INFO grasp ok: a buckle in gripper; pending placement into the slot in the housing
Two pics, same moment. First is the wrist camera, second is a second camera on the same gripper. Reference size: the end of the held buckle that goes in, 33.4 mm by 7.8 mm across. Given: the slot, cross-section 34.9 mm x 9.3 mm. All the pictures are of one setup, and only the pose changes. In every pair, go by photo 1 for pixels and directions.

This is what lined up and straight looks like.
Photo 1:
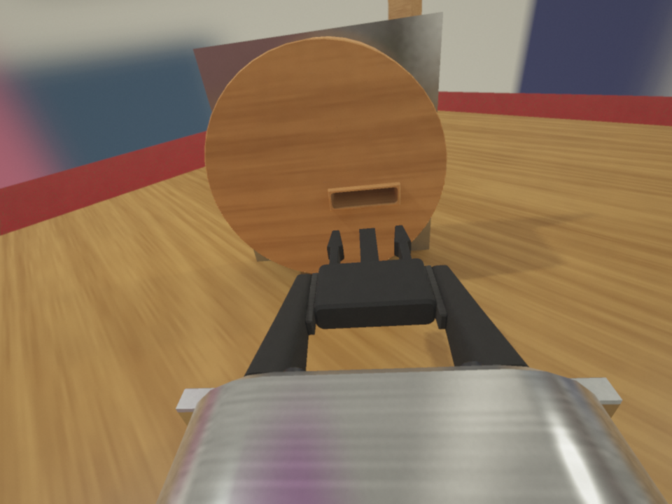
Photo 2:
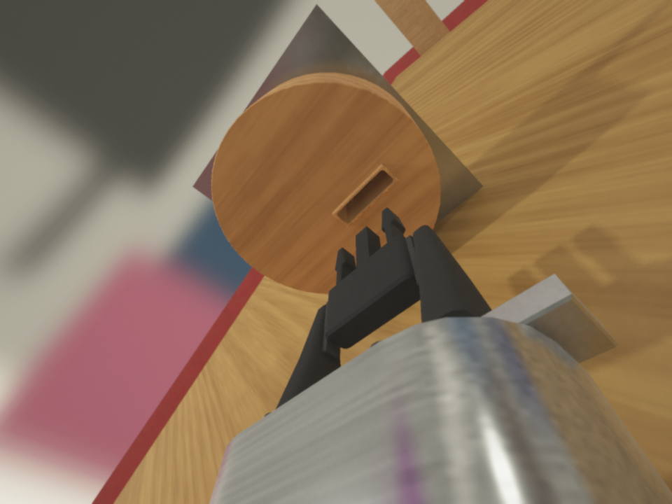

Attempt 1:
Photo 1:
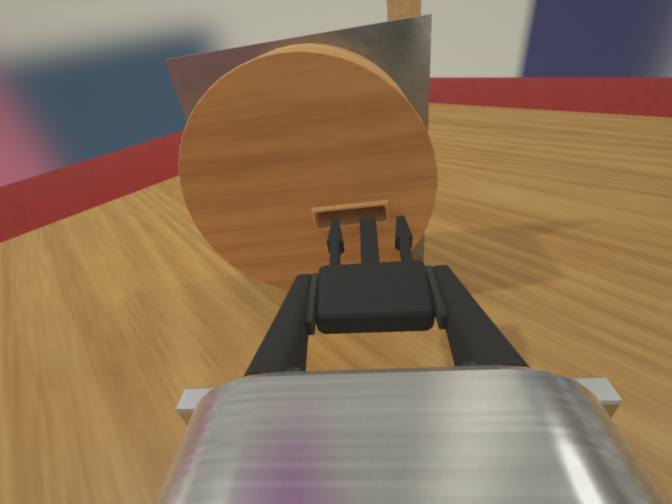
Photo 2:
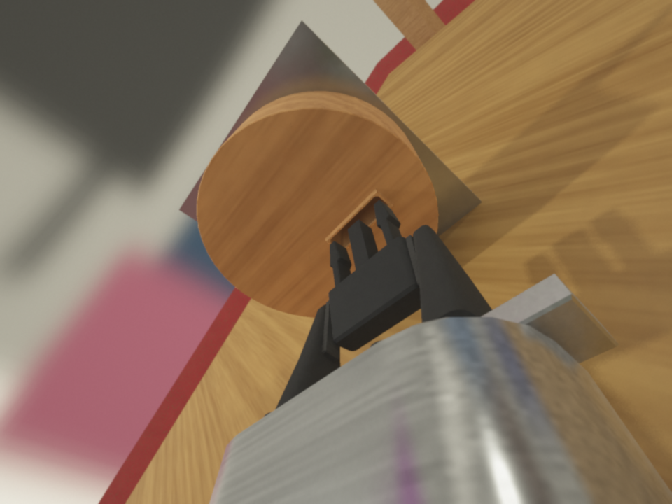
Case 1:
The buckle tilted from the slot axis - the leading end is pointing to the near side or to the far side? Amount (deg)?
Near side, 9 degrees
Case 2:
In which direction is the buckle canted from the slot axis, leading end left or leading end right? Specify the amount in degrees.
Right, 1 degree
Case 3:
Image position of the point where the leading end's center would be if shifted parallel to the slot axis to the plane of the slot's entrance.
(365, 200)
